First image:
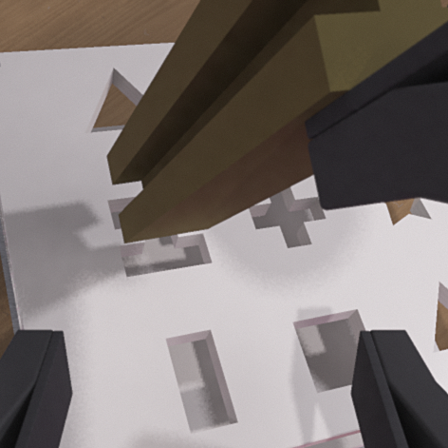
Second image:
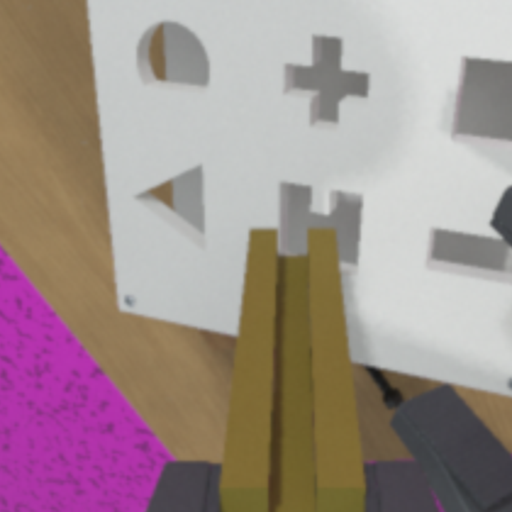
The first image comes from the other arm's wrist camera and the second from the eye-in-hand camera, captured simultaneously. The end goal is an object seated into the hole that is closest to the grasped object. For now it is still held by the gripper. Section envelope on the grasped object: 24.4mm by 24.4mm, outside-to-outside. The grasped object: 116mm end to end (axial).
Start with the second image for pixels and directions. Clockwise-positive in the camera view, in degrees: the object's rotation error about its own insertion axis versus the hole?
-2°
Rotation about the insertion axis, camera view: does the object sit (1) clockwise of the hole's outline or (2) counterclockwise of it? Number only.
2
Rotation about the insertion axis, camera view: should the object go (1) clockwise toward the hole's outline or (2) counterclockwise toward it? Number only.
1
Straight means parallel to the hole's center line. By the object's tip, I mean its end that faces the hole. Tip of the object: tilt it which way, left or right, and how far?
21° to the right
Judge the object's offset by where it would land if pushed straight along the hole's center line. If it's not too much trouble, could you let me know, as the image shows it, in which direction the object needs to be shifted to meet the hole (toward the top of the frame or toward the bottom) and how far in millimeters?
Toward the top of the frame, 3.4 mm
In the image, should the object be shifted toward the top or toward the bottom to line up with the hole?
Toward the top
